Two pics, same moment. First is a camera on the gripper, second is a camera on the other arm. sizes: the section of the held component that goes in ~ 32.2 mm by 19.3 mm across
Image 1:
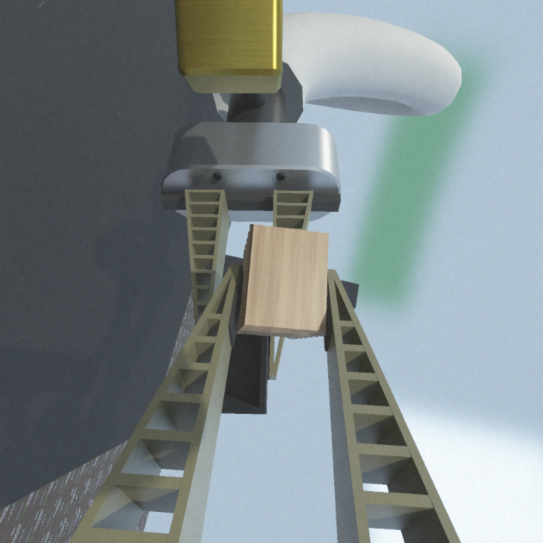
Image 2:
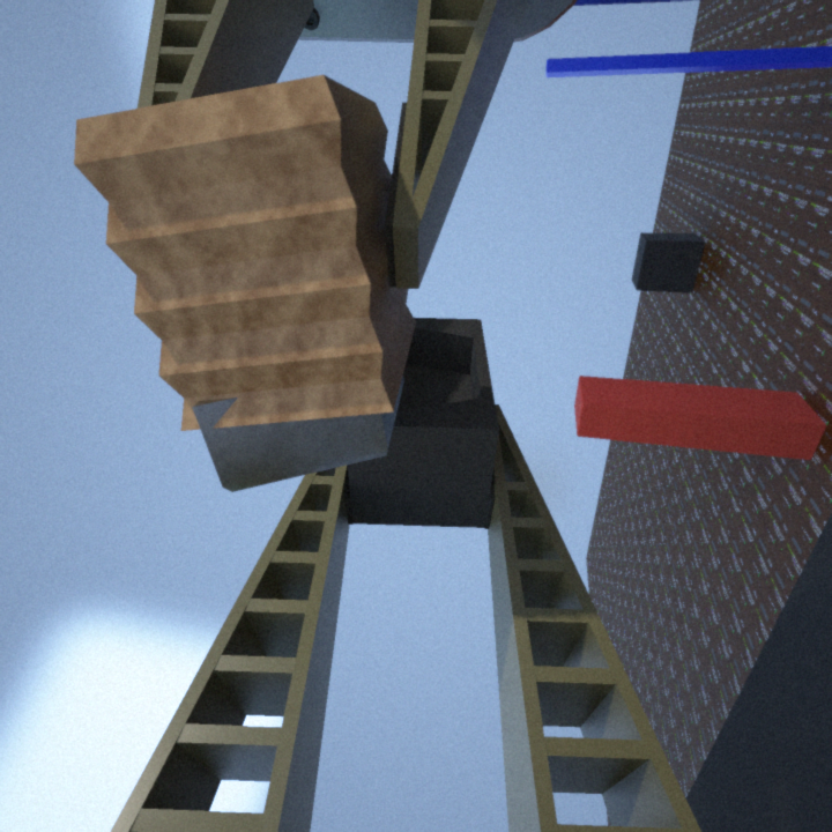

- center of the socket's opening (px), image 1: (234, 359)
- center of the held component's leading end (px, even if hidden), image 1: (269, 296)
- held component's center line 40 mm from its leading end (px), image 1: (288, 276)
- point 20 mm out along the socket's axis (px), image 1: (227, 350)
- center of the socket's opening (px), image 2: (423, 363)
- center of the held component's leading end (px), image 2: (333, 424)
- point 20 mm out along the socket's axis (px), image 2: (426, 260)
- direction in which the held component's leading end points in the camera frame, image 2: [0.14, 0.89, 0.44]
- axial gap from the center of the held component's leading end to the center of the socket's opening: 4.2 mm
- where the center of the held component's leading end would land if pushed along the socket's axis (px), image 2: (335, 446)
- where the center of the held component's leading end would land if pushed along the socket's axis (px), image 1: (269, 300)

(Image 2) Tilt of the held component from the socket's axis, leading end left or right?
right

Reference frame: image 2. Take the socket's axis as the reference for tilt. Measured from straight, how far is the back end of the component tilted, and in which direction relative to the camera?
11°, away from the camera

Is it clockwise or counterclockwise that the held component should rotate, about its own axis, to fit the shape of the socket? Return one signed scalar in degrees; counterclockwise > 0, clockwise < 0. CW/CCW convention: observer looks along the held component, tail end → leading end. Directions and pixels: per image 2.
2

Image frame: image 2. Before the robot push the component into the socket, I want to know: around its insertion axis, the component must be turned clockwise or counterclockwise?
Counterclockwise

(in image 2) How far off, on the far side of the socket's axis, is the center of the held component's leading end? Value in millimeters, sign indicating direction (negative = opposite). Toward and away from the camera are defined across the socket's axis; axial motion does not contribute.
-22.9
